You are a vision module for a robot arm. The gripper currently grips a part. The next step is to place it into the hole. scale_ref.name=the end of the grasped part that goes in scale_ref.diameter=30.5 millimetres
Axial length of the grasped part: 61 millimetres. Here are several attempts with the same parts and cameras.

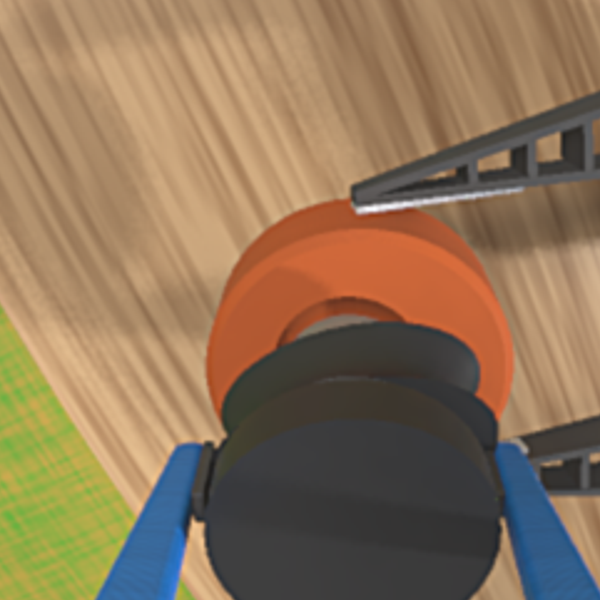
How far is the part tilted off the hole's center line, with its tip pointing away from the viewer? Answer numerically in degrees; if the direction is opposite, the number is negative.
0
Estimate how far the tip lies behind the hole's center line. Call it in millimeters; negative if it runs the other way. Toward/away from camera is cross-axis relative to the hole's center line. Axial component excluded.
0
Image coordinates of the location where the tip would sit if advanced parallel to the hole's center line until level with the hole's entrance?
[348, 365]
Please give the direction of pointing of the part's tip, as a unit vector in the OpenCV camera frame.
[0.00, -0.34, 0.94]

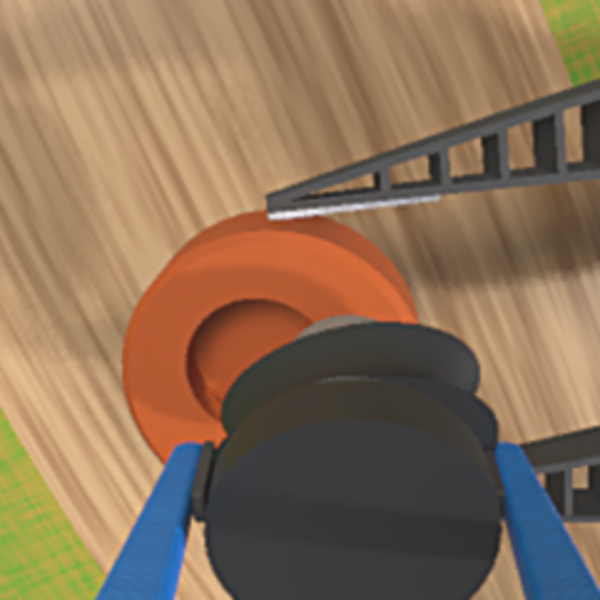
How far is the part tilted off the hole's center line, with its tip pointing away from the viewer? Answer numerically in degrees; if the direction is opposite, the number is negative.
-6
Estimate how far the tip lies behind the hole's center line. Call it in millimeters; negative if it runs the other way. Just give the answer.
-4
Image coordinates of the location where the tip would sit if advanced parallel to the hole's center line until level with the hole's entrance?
[348, 367]
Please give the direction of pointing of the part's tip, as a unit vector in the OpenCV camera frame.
[0.00, -0.34, 0.94]

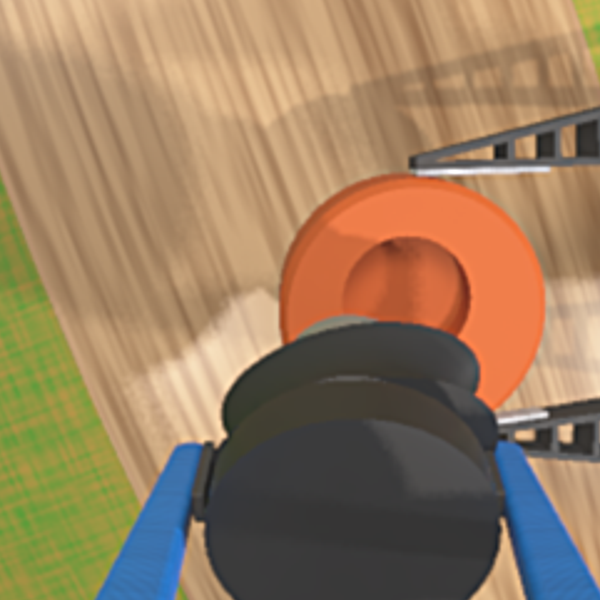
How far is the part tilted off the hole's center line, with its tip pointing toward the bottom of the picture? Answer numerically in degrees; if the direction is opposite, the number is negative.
-12
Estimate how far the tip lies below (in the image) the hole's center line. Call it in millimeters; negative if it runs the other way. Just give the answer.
9
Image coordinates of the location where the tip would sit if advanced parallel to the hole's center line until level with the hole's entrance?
[338, 336]
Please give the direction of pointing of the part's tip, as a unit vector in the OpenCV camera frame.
[0.00, -0.34, 0.94]

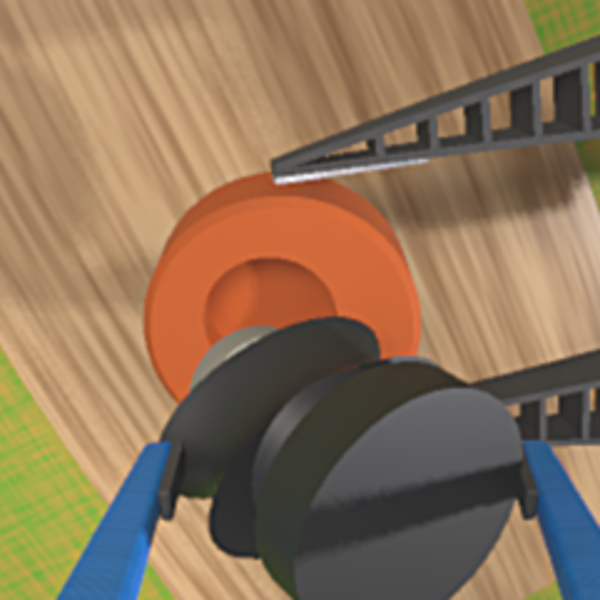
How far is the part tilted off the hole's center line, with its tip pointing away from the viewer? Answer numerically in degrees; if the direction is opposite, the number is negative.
6
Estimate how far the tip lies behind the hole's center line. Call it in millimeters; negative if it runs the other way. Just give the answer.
2
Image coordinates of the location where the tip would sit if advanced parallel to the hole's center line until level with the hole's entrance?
[253, 324]
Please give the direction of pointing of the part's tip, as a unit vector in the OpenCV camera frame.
[-0.56, -0.25, 0.79]

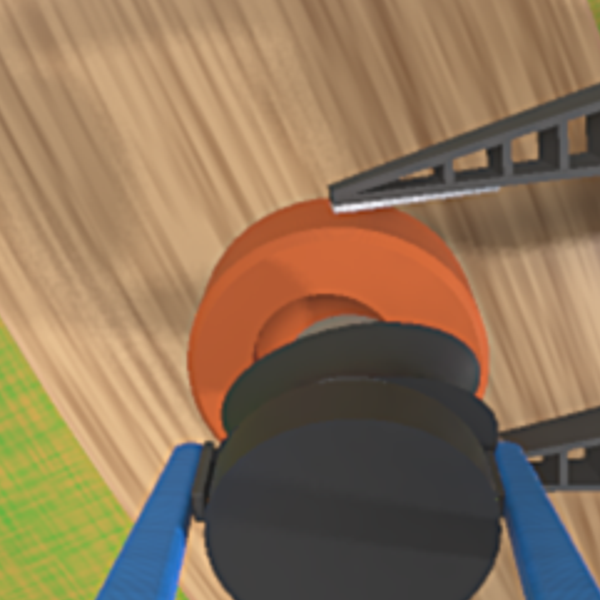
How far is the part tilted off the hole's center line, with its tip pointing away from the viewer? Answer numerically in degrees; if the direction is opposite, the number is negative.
0
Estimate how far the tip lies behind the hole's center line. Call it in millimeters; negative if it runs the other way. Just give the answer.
-1
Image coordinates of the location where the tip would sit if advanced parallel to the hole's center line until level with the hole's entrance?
[348, 357]
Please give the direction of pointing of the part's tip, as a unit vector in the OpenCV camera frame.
[0.00, -0.34, 0.94]

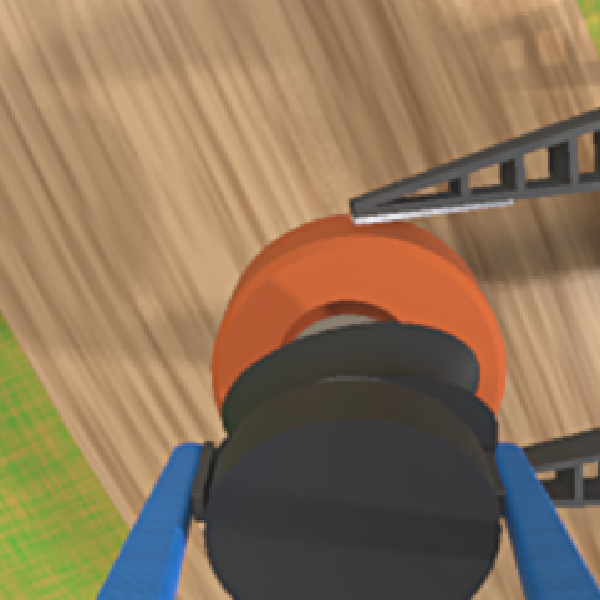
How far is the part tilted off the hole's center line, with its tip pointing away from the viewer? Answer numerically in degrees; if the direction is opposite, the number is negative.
-5
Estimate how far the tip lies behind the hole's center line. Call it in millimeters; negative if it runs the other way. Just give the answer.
-4
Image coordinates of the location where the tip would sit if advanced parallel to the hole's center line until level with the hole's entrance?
[347, 353]
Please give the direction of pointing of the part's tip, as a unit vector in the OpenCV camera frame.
[0.00, -0.34, 0.94]

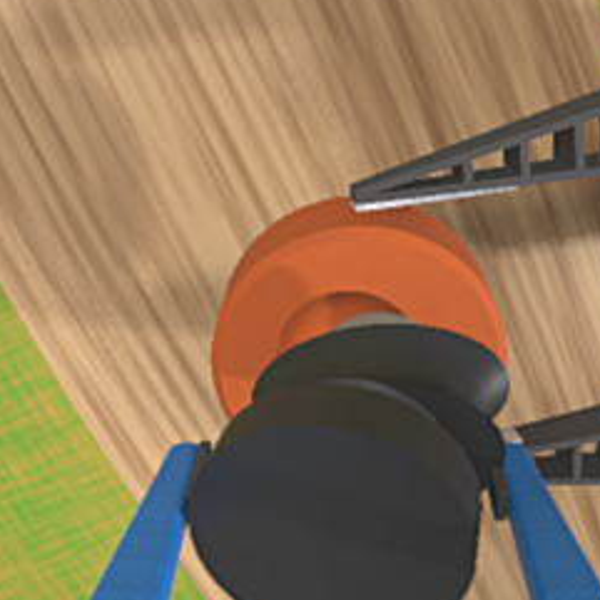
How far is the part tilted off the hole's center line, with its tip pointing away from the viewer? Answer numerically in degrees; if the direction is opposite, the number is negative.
-1
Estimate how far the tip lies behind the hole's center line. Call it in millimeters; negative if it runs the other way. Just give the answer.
-3
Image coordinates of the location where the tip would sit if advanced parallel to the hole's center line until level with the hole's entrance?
[382, 344]
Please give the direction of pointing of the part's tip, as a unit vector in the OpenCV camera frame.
[0.21, -0.37, 0.91]
